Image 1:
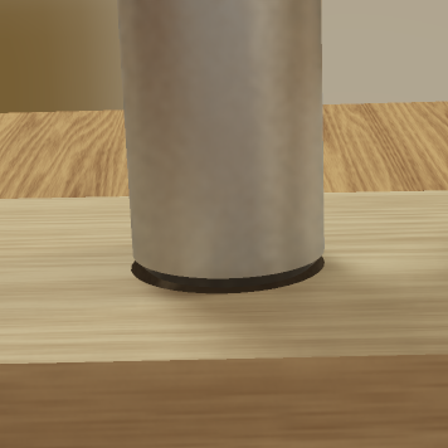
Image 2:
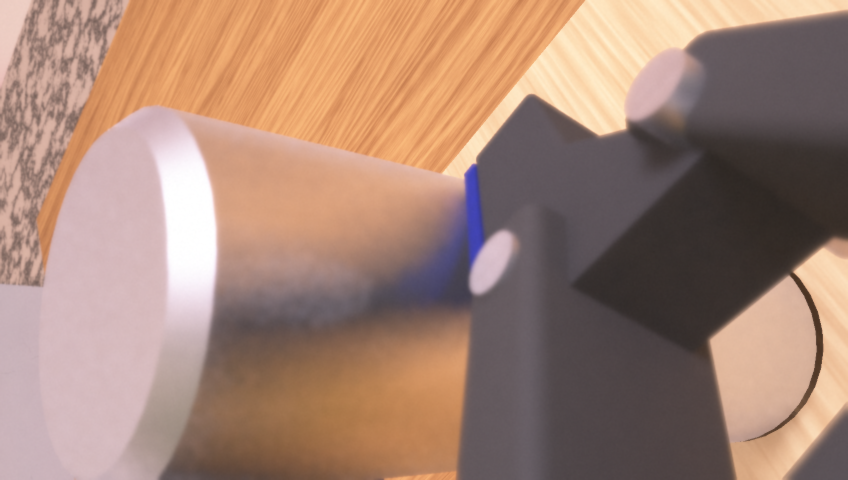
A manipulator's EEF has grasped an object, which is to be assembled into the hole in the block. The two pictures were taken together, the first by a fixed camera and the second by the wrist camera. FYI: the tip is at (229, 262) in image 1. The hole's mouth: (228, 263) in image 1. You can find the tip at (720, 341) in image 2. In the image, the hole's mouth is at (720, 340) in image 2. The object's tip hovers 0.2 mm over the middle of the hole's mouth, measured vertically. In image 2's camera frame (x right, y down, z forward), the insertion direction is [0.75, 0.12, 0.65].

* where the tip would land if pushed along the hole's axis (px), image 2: (721, 341)
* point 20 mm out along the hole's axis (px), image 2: (647, 335)
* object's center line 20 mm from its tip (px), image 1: (224, 135)
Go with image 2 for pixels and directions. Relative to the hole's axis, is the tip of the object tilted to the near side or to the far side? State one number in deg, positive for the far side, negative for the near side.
0
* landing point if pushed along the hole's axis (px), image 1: (229, 263)
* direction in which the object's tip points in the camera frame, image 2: [0.74, 0.12, 0.66]
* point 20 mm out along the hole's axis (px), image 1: (223, 137)
